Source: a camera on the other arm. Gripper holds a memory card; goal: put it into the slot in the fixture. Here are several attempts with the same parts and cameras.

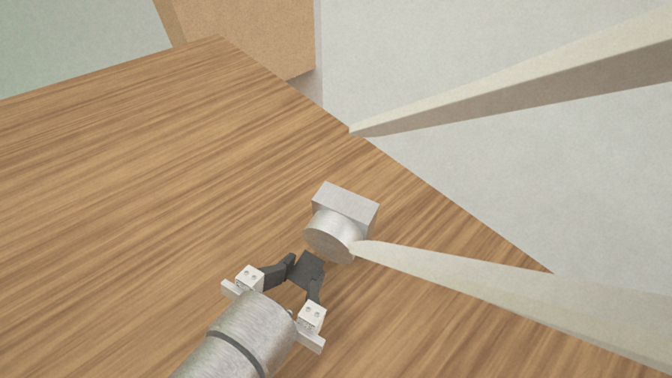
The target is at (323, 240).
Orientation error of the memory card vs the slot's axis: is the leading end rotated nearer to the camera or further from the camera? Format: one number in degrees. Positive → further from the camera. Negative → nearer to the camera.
-9
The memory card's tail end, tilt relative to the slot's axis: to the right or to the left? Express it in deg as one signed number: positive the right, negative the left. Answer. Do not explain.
-1

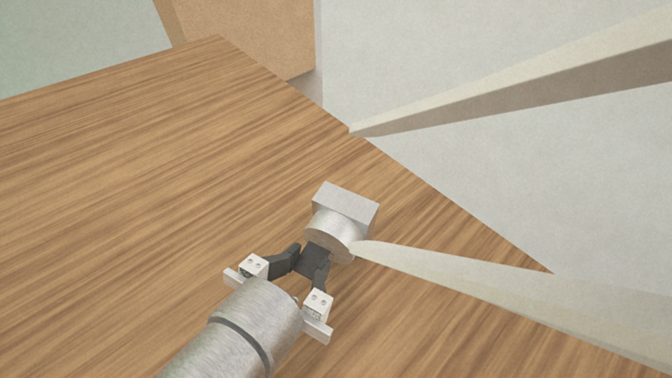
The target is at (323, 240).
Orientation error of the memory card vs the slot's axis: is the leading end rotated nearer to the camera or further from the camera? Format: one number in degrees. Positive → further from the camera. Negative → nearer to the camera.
0
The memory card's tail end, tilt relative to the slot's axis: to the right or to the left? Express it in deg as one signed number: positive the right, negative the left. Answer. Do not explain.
0

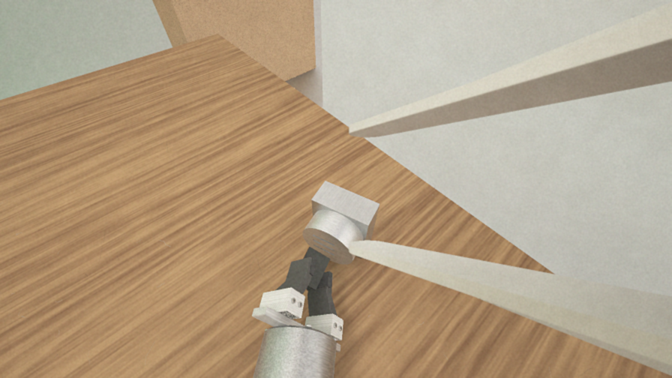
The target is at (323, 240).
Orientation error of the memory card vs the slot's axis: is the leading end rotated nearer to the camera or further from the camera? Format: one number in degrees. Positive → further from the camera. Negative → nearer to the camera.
-8
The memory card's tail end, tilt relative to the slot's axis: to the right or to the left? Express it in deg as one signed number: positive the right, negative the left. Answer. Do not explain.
6

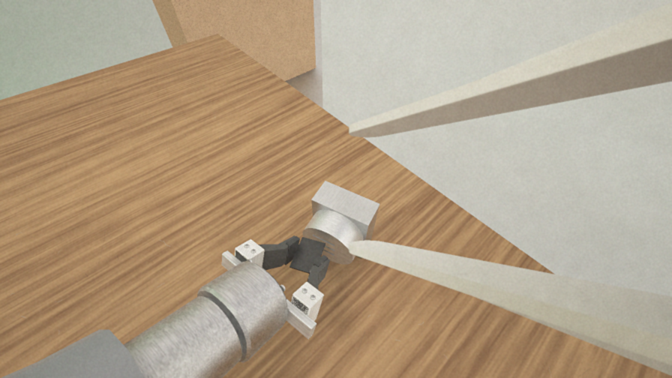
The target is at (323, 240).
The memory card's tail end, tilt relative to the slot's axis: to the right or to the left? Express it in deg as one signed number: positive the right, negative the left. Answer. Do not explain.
10

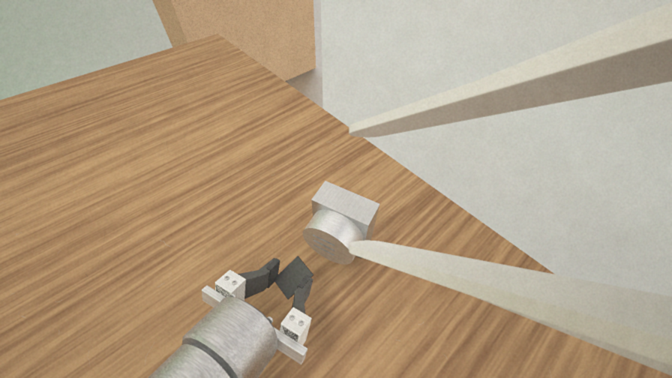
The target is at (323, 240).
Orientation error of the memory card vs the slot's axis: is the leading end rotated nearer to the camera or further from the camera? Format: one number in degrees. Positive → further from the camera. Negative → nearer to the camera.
-28
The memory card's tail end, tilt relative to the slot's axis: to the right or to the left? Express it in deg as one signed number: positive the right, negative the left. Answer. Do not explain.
-14

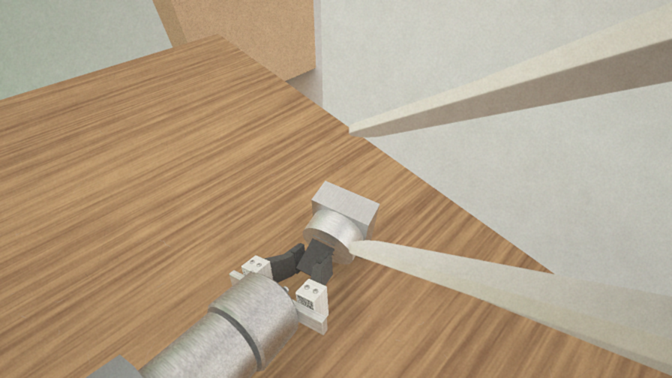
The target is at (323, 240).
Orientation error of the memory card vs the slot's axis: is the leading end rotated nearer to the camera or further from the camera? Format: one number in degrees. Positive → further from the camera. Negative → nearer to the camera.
-9
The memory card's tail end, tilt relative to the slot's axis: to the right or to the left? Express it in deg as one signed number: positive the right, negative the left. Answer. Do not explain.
4

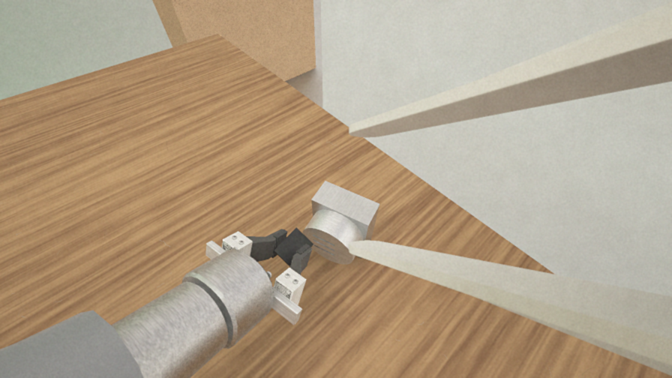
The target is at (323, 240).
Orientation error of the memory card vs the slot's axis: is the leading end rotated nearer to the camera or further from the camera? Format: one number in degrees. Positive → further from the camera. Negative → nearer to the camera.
3
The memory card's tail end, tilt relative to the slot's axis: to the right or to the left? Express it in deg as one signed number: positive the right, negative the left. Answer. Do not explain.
-7

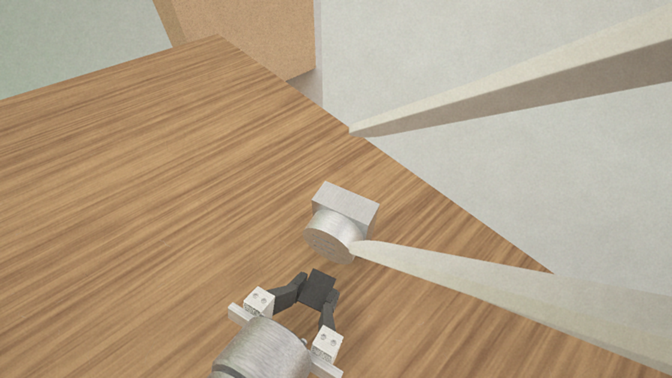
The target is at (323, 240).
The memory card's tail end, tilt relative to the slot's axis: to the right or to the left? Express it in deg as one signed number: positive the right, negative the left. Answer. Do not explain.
6
